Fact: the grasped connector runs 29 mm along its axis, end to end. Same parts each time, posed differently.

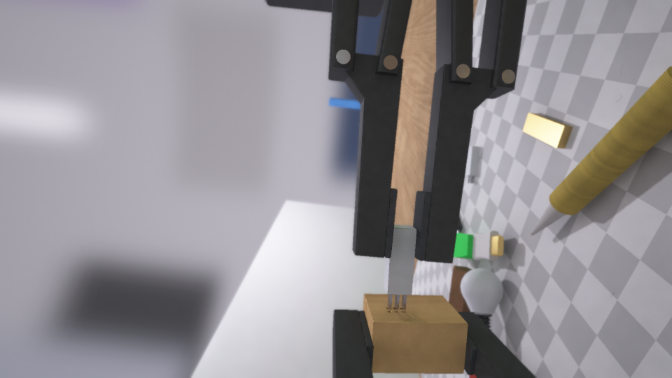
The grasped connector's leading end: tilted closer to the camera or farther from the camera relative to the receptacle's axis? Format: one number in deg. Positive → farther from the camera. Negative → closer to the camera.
0
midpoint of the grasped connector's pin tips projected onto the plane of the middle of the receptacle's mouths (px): (396, 309)

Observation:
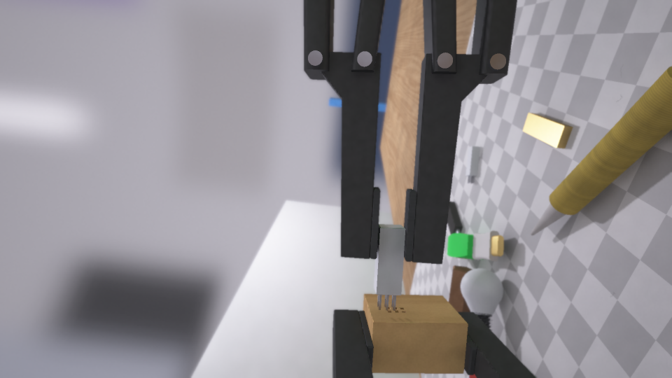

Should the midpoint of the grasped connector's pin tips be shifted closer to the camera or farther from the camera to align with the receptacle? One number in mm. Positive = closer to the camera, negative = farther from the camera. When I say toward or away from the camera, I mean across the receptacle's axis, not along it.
-2.2

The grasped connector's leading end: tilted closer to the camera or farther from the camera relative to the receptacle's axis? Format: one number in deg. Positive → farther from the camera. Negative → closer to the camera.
0
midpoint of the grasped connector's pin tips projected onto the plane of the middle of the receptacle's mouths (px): (385, 311)

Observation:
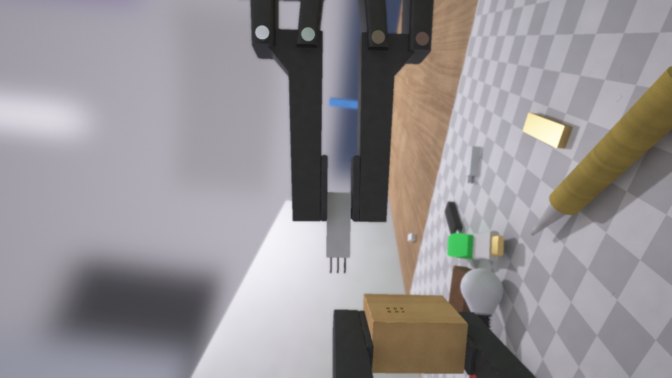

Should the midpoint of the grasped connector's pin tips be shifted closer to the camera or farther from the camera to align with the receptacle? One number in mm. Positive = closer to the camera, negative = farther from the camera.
2.5

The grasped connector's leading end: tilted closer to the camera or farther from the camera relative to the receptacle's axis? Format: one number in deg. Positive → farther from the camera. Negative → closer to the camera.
-4
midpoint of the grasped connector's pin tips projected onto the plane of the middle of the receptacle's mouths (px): (336, 301)

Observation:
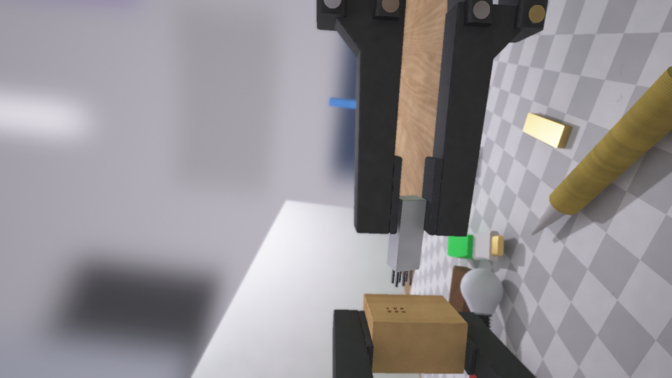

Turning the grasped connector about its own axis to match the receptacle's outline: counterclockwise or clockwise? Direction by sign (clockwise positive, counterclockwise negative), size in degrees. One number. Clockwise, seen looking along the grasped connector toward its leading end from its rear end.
17

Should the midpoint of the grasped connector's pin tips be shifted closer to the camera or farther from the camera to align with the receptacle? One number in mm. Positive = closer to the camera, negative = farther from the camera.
-7.3

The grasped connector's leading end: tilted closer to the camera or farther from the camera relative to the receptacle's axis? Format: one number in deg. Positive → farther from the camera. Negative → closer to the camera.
6

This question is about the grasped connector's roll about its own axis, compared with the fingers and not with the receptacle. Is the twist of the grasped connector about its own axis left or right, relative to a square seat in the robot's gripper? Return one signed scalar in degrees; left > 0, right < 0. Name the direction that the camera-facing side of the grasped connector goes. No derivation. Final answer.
-17
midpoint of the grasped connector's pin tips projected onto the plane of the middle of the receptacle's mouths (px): (398, 319)

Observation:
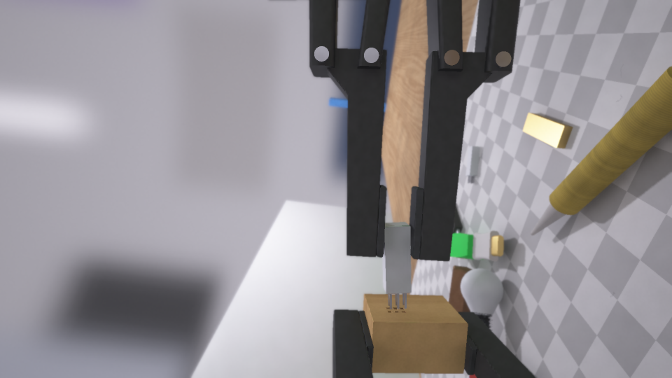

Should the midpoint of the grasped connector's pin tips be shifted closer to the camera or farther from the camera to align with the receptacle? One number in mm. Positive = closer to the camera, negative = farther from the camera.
-2.3

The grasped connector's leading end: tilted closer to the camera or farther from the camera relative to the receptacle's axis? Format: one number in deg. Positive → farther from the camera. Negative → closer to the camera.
2
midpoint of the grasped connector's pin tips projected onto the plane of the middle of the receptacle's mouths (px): (397, 312)

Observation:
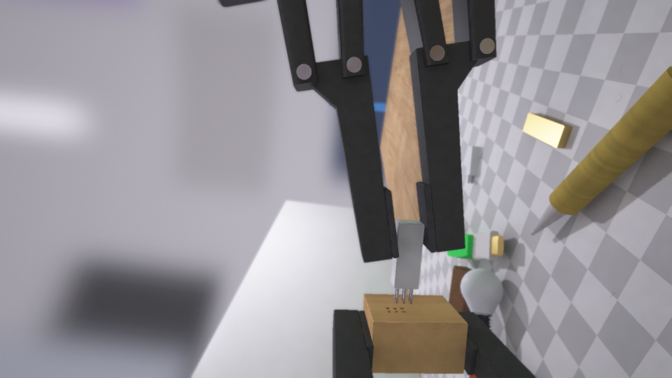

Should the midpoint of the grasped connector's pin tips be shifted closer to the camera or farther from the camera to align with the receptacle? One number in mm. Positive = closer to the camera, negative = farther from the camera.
2.0

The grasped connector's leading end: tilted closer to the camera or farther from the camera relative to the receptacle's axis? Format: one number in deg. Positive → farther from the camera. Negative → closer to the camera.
1
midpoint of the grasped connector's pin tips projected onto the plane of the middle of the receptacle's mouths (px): (402, 308)

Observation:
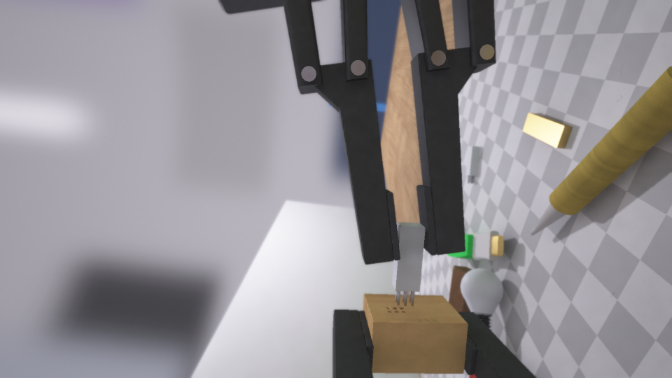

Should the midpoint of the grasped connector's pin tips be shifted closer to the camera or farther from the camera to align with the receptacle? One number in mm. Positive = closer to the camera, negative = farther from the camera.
2.5

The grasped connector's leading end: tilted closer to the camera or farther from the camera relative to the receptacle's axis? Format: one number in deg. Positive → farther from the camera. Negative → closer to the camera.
2
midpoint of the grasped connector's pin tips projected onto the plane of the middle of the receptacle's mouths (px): (404, 307)

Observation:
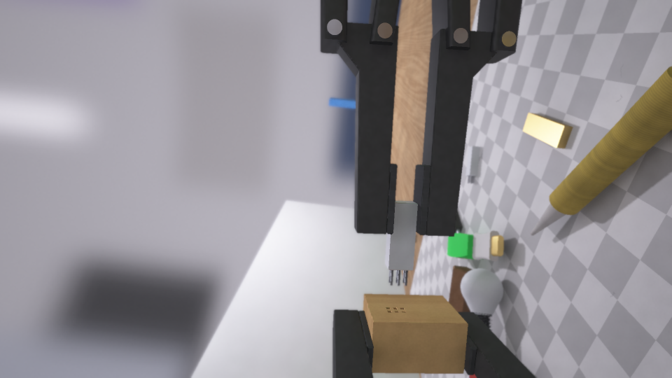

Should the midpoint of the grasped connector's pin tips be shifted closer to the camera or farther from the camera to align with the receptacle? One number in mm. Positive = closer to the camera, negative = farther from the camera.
0.0

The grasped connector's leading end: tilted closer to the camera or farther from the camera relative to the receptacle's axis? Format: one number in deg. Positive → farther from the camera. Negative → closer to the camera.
0
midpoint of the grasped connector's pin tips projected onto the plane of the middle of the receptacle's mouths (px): (395, 309)
